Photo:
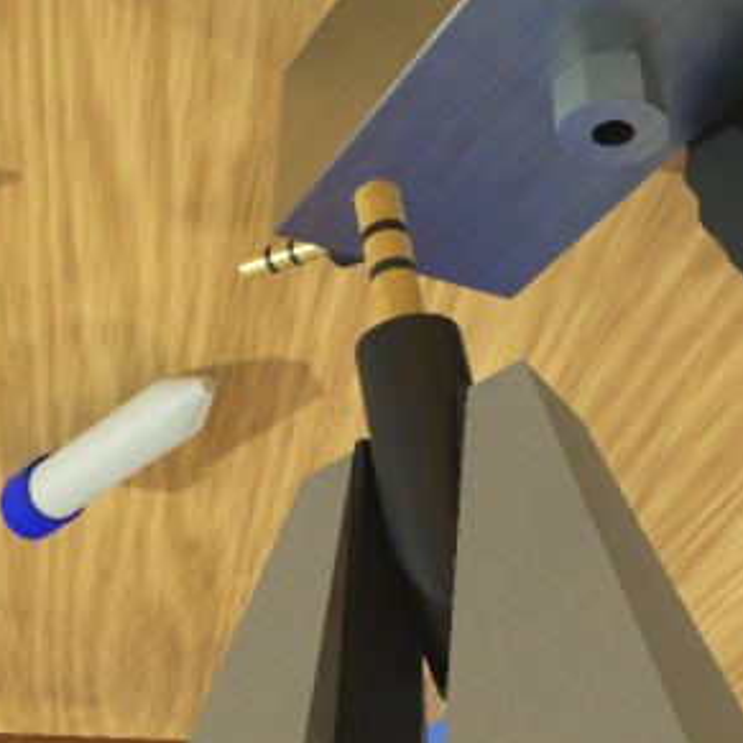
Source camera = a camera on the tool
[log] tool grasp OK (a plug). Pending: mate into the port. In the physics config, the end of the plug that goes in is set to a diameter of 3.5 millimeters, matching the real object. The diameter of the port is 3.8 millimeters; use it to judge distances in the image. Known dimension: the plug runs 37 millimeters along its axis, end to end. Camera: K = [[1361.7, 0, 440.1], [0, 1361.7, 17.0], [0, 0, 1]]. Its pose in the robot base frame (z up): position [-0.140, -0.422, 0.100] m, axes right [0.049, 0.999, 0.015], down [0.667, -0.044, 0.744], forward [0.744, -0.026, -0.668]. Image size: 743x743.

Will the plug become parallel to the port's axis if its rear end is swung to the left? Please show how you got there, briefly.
Leading end at (375, 189)
20 mm back along its center line: (424, 420)
If it were straight, that would be at (370, 432)
The difference has a component of 55.1 px to the right
At about 14.65 px/mm, that's 55.1 / 14.65 = 3.8 mm
Its rear end leans asin(3.8 / 20) = 11° that way, so its leading end points to the left
=> yes

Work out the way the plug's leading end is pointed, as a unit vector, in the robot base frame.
[0.04, -0.19, -0.98]

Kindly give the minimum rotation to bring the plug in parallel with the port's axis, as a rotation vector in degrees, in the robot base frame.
[11, 2, 0]

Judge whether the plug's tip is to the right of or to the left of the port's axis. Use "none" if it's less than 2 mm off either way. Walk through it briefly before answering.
Leading end at (375, 189), port at (612, 133)
Gap along the axis ≈ 9.5 mm
Pushed straight in, it lands at (377, 94)
Its miss has a component of 233.3 px to the left
Scale that way ≈ 11.86 px/mm
Offset = 233.3 / 11.86 = 19.7 mm
=> left

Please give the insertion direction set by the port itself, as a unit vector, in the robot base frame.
[0.00, 0.00, -1.00]

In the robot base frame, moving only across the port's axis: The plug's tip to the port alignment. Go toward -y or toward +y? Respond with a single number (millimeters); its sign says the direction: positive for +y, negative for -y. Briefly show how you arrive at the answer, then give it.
Move to the right ≈ 19.7 mm, along [-0.02, 1.00, 0.00]
Move further from the camera ≈ 7.0 mm, along [1.00, 0.02, 0.00]
y: 19.7 × 1.0 + 7.0 × 0.02 = 19.8 mm
=> 19.8

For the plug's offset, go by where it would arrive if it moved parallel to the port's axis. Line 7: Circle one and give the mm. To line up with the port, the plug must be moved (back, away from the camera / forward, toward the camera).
Back, away from the camera, 7.0 mm

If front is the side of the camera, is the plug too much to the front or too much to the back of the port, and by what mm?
Too much to the front, 7.0 mm.

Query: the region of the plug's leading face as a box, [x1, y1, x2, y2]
[359, 179, 390, 199]

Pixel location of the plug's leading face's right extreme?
(390, 186)

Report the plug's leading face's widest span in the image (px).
31 px

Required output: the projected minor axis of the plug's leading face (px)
19 px

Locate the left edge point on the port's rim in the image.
(590, 134)

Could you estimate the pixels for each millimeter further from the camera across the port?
7.0

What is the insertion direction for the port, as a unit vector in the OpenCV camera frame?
[-0.01, -0.74, 0.67]

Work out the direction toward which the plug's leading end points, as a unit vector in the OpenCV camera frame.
[-0.20, -0.70, 0.69]

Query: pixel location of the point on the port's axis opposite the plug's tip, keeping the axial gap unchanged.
(624, 226)
